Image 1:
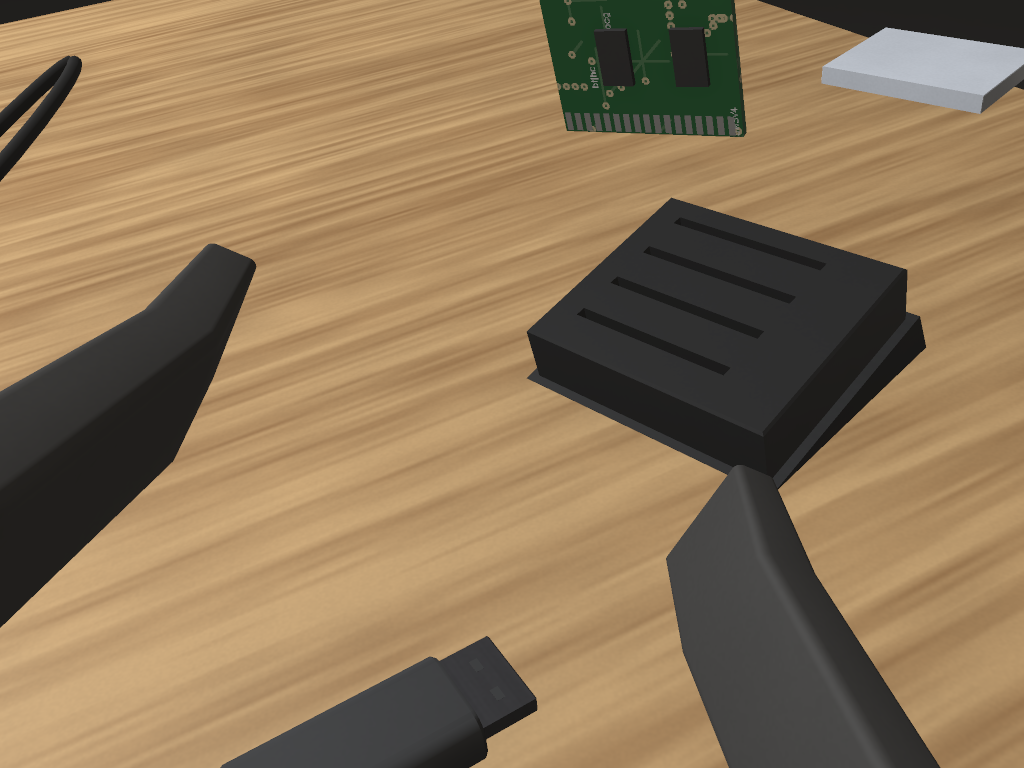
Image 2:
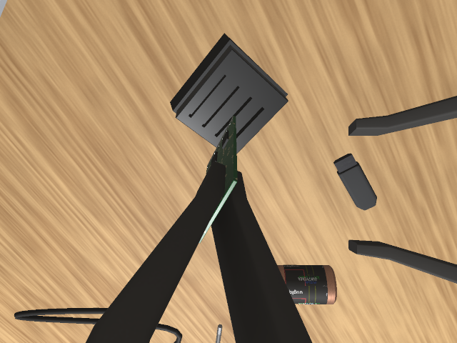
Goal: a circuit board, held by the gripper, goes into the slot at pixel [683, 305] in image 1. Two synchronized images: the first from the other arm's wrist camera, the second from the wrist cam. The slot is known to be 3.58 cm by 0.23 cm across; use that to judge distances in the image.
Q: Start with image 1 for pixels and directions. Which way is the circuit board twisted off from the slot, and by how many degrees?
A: Counterclockwise, 15°

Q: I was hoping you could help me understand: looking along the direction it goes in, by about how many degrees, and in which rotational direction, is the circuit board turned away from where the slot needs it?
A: 15° counterclockwise

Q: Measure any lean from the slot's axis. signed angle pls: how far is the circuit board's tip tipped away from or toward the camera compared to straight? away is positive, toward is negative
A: -5°

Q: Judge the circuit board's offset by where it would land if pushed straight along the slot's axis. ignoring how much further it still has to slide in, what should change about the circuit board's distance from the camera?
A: make it closer
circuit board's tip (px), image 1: (653, 132)
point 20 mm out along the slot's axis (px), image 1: (671, 225)
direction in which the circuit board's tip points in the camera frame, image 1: [0.22, 0.75, 0.62]
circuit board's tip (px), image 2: (220, 142)
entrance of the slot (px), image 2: (232, 117)
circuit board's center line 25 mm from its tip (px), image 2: (219, 164)
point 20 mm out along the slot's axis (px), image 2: (235, 129)
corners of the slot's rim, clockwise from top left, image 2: (249, 96), (252, 98), (216, 137), (214, 135)
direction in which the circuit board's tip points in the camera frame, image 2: [0.01, -0.53, 0.85]
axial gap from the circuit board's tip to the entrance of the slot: 34.4 mm
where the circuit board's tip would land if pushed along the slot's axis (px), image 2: (218, 118)
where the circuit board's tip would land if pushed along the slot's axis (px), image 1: (675, 275)

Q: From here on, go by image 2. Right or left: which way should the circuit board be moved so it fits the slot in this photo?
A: right

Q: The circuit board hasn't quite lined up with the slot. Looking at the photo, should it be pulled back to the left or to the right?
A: It should be pulled back to the right.
